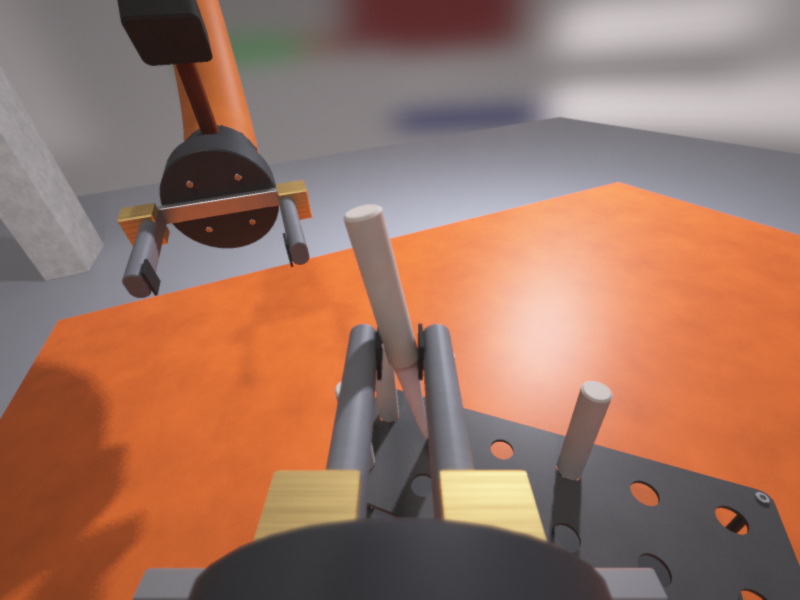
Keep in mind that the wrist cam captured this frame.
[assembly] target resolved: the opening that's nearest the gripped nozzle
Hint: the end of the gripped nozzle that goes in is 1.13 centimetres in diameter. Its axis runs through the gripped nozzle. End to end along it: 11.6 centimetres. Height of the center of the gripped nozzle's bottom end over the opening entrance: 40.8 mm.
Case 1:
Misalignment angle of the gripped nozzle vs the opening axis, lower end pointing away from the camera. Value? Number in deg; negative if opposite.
-1.9

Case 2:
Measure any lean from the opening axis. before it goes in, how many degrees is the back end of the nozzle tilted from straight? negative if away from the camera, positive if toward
-1.9°

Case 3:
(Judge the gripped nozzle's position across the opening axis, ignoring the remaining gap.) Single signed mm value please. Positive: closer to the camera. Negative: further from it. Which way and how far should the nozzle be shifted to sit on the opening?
2

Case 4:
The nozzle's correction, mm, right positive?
-3 mm

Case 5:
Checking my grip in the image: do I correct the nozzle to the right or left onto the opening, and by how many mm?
Left, 3 mm

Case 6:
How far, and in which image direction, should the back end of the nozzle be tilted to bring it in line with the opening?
8.7° to the right

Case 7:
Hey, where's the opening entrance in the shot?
[422, 484]

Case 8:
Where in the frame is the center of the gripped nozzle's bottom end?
[426, 436]

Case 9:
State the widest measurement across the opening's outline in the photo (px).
24 px

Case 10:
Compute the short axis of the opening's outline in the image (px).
23 px

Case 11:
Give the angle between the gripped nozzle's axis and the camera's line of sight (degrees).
37.4 degrees

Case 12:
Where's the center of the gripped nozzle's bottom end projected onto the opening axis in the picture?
[420, 439]

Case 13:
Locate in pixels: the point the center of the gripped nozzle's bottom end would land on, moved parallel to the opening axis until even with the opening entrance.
[427, 481]
